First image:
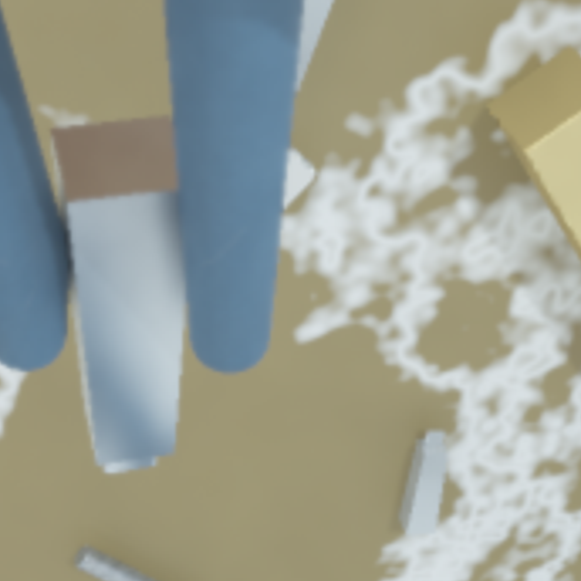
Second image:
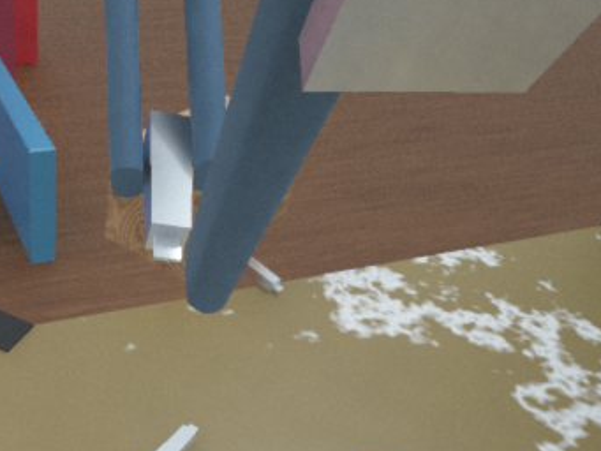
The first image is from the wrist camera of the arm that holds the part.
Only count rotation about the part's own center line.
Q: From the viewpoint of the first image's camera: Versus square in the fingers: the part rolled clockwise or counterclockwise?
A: counterclockwise

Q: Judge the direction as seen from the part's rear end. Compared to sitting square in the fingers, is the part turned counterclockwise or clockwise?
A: counterclockwise
